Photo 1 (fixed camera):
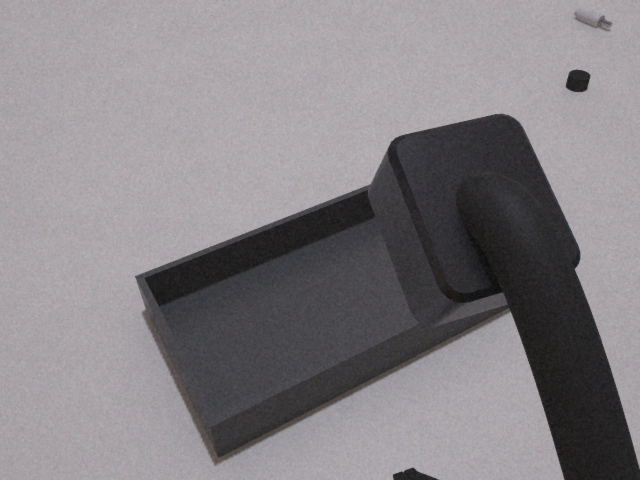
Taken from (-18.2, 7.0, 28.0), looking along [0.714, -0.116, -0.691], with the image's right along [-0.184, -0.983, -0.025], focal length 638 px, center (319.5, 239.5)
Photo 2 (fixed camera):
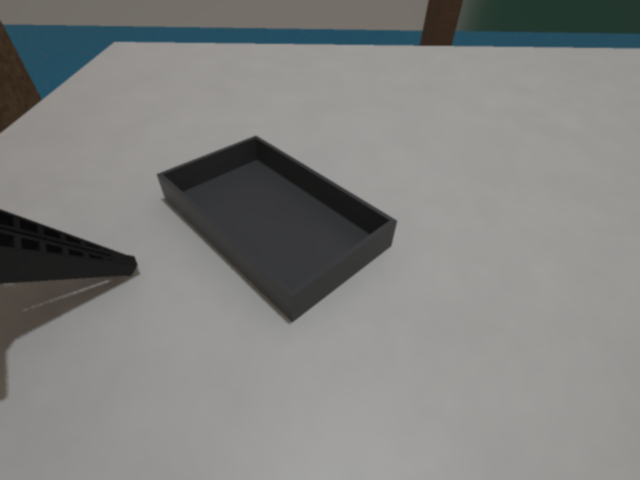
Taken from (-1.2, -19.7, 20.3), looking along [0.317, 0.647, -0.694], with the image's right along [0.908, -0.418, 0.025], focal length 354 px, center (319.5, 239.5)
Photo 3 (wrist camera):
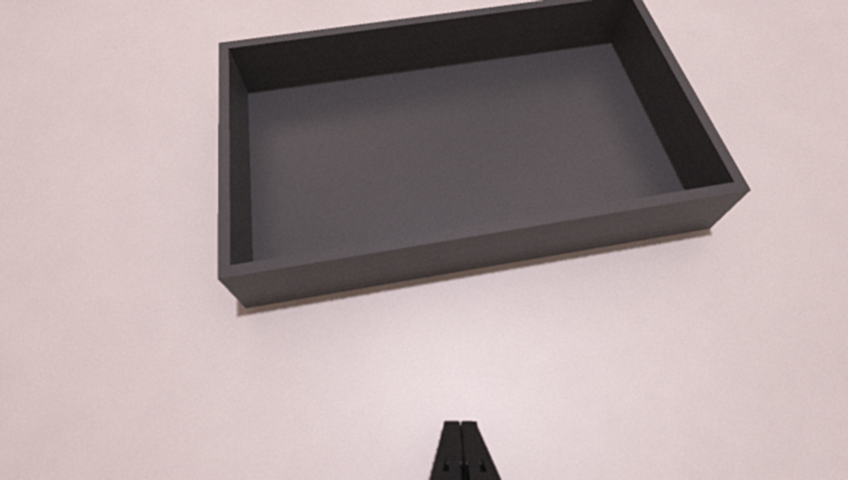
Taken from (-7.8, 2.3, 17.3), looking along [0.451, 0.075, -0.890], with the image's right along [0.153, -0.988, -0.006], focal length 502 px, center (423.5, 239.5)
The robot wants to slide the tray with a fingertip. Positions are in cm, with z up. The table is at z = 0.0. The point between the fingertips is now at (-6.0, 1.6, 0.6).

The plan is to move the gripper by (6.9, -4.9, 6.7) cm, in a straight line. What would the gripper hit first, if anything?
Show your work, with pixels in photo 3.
Path of the gripper's tip: (459, 434) to (703, 143)
Height above the table: 0.6 cm to 7.3 cm
Nothing is in the way.
Answer: Nothing

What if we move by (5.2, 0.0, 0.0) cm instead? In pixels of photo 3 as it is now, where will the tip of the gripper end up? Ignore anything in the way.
(477, 281)

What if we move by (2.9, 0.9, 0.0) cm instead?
(442, 338)

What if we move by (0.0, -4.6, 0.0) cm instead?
(610, 459)

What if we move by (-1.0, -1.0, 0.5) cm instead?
(489, 475)

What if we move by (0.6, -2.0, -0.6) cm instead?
(522, 426)

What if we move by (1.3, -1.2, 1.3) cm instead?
(507, 389)

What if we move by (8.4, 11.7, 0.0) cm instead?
(198, 169)
